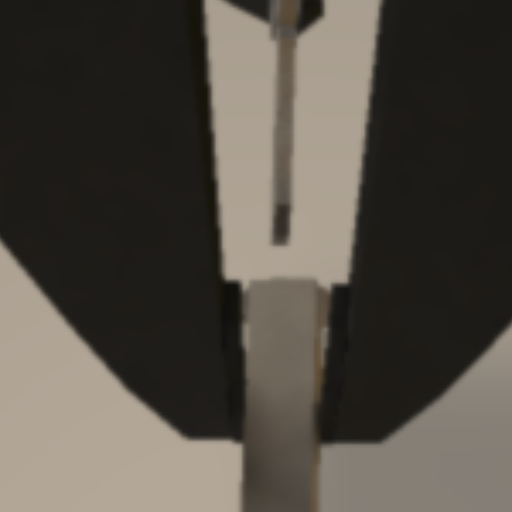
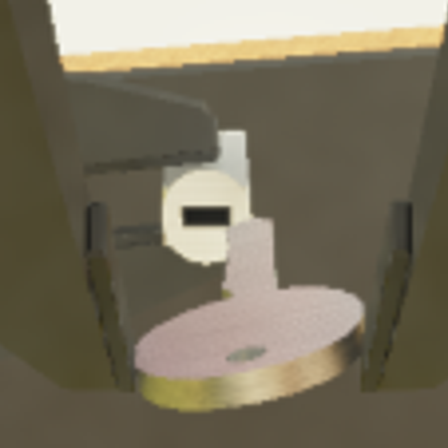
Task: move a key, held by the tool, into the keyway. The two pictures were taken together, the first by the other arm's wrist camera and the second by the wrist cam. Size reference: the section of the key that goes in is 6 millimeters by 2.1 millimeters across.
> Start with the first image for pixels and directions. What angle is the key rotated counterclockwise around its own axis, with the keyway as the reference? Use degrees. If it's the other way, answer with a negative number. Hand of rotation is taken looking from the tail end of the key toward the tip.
11

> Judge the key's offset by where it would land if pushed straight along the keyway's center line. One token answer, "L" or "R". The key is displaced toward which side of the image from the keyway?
L

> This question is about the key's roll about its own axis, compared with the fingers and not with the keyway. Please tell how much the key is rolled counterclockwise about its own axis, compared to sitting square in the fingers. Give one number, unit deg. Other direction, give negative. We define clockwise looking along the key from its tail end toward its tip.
11

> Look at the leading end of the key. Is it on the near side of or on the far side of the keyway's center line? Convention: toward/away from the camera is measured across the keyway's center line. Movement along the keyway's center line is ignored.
Far side

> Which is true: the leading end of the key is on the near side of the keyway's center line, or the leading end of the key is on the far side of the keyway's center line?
Far side

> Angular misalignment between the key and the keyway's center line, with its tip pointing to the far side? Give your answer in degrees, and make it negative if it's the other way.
1
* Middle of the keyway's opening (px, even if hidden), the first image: [287, 308]
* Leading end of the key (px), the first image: [280, 241]
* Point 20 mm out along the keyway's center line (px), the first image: [292, 159]
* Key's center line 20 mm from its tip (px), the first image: [284, 100]
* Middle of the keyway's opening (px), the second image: [206, 217]
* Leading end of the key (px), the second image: [249, 227]
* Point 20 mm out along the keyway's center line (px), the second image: [205, 259]
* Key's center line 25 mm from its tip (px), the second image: [249, 287]
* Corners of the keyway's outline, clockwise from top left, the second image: [181, 206], [231, 205], [231, 227], [181, 228]
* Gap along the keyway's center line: 12.9 mm
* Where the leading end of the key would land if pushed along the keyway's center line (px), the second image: [247, 202]
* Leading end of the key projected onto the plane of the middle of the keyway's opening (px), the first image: [276, 335]

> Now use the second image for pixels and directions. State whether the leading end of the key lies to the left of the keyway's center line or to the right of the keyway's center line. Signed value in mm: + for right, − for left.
5.5
